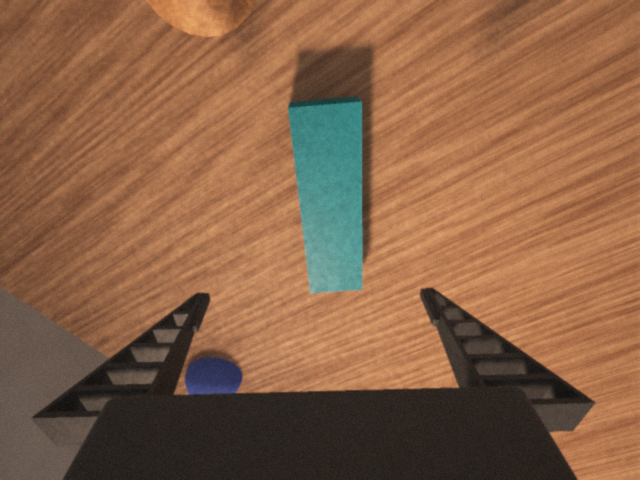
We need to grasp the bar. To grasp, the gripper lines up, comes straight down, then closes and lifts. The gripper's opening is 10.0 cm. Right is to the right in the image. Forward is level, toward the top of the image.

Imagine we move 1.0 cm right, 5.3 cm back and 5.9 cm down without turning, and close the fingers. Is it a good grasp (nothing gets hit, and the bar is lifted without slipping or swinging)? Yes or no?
No

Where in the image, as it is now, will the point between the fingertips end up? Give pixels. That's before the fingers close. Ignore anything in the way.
(329, 293)
